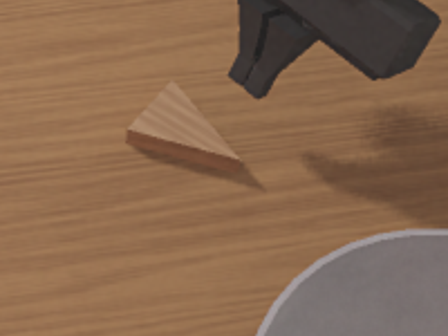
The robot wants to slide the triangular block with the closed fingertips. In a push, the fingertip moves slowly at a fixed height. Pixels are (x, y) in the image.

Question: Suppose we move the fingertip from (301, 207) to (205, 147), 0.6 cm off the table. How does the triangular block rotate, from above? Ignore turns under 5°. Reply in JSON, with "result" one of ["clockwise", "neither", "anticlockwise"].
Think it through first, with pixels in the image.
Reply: In the image, it goes mostly left.
The center of mass is at (178, 129).
The push's line passes through the center of mass.
Pushing left, through the center of mass, slides it with almost no turn.
Answer: {"result": "neither"}
